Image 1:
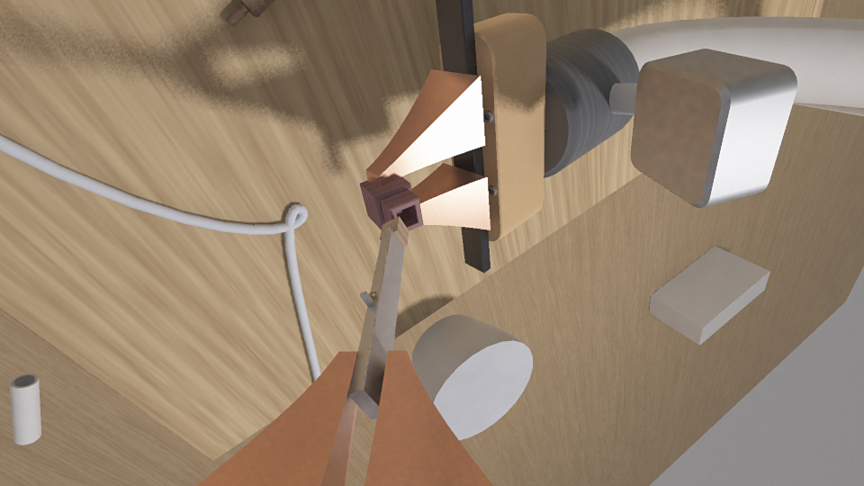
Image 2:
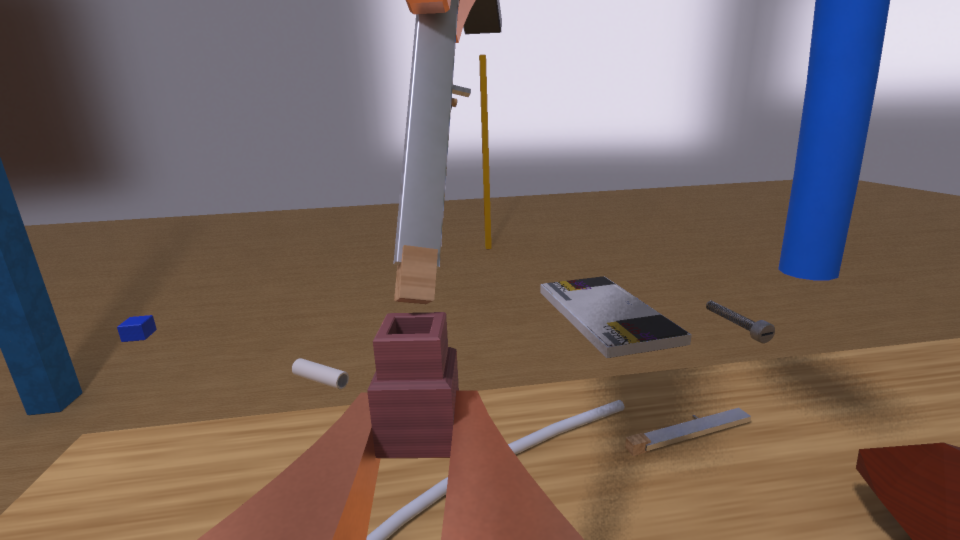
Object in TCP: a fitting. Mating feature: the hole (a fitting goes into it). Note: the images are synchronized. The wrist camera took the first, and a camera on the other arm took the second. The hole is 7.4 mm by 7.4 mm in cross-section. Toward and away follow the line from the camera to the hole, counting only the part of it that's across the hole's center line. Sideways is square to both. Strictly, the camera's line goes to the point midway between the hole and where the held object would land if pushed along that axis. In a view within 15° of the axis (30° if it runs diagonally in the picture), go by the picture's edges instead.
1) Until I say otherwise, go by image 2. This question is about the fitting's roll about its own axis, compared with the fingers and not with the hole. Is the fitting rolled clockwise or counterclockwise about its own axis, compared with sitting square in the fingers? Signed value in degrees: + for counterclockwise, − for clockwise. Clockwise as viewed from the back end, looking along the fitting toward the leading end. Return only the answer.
+27
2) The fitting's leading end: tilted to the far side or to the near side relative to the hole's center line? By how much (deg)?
near side, 29°
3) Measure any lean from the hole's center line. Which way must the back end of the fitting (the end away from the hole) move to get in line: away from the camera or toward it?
Toward it
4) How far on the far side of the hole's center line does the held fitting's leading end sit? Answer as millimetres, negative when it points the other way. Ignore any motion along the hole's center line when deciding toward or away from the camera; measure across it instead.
+5.7
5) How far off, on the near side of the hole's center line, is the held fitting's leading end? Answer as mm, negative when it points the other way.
-5.7
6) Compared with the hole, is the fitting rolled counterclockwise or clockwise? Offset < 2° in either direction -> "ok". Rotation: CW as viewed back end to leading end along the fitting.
counterclockwise
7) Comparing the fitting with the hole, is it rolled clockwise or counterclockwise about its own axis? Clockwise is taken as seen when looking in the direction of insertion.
counterclockwise
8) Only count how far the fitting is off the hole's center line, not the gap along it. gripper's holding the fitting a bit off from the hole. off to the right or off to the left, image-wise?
to the right
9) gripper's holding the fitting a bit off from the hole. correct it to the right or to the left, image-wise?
to the left
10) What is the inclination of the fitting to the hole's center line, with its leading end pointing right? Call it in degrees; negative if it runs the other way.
-9
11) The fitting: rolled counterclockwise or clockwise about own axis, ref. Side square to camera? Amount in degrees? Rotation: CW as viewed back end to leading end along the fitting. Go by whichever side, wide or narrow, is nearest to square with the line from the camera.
counterclockwise, 11°
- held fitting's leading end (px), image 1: (396, 227)
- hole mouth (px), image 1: (407, 217)
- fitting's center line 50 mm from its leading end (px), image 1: (379, 327)
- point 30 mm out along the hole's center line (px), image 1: (453, 258)
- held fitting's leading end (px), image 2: (413, 301)
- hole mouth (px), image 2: (411, 324)
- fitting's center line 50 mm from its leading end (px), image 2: (432, 67)
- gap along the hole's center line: 2.2 mm
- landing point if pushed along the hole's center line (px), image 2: (414, 312)
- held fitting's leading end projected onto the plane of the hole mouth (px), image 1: (393, 224)
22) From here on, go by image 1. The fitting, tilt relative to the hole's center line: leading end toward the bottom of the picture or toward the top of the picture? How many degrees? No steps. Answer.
up, 23°
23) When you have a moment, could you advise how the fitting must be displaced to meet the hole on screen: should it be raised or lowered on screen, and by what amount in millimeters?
Raised, 5.1 mm
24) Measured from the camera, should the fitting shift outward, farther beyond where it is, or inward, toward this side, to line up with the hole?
Outward
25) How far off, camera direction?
2.5 mm too close to the camera.
